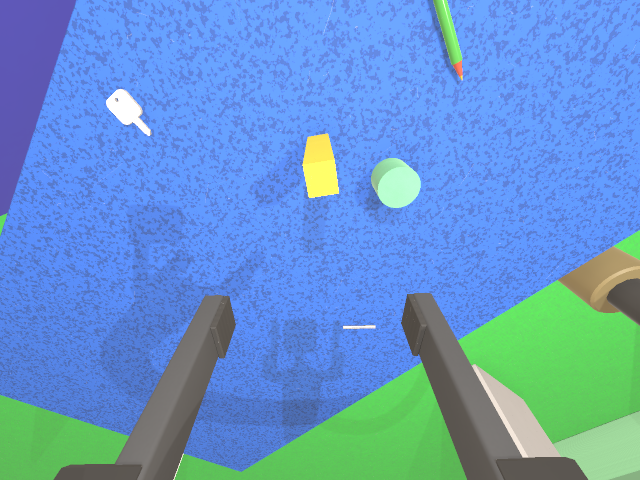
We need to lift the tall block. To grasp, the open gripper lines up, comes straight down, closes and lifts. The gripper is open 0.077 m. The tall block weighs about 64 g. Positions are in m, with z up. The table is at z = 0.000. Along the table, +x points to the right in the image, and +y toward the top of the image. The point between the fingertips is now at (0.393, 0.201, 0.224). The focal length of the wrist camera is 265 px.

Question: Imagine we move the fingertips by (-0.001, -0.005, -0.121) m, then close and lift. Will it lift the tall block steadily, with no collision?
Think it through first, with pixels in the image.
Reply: Open fingertips: (271, 211) and (361, 210)
Their height above the table: 0.102 m
Way in: clear.
Between the pads: nothing. They close 0.010 m to the side of it.
Answer: No.
